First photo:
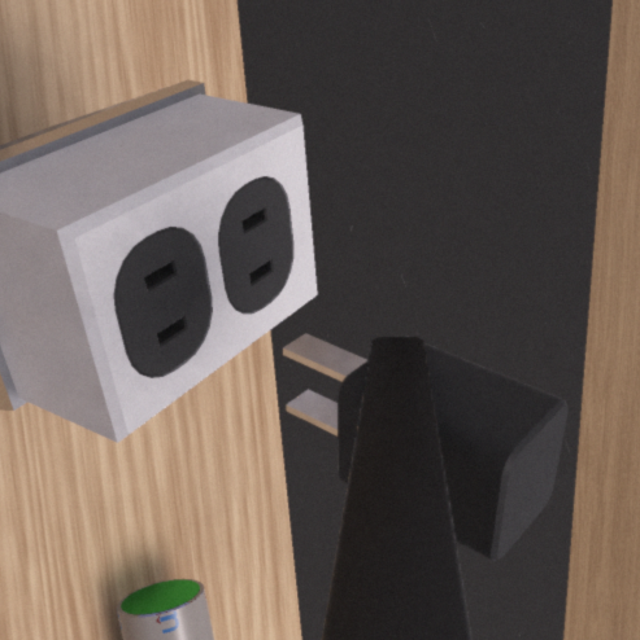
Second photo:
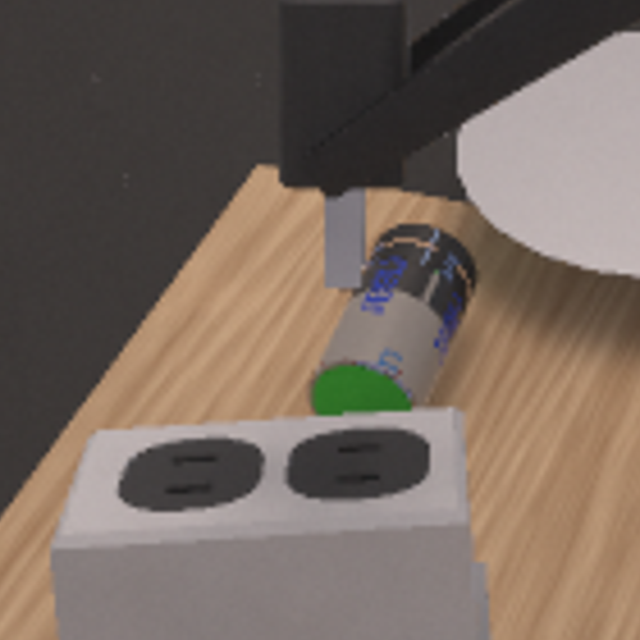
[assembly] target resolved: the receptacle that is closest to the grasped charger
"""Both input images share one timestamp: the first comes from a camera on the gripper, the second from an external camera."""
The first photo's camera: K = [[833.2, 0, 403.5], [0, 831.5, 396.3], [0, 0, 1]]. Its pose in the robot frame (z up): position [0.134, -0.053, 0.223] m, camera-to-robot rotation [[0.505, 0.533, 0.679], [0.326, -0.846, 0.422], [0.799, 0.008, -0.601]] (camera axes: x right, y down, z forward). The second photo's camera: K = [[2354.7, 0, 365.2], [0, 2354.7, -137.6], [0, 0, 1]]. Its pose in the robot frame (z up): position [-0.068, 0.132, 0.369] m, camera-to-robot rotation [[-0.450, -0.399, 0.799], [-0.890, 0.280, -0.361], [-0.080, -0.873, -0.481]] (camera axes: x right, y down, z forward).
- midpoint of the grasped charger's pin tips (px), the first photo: (294, 372)
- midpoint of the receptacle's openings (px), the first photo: (166, 304)
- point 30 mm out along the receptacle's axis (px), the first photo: (287, 345)
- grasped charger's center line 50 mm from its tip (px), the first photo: (532, 481)
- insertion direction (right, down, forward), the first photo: [-0.86, -0.30, 0.42]
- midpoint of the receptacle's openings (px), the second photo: (358, 462)
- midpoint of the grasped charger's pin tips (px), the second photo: (345, 277)
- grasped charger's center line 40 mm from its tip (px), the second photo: (344, 47)
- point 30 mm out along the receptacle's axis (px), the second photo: (344, 293)
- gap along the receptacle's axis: 31.0 mm
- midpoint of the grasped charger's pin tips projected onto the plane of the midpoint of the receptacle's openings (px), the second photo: (359, 449)
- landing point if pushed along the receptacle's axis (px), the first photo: (171, 327)
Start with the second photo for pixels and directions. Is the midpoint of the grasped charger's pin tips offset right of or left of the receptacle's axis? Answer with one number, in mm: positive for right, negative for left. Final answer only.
0.4
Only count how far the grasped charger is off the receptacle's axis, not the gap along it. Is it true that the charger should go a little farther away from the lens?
No
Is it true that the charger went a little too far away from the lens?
Yes
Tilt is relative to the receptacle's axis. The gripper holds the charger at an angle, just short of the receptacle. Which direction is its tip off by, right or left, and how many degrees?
Left, 4 degrees
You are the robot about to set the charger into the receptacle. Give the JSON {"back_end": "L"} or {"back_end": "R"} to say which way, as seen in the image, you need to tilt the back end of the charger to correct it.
{"back_end": "L"}
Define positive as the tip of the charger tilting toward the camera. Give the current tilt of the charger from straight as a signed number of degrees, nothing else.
2
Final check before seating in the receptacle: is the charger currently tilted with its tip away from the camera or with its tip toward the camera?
It is tilted with its tip 2° toward the camera.
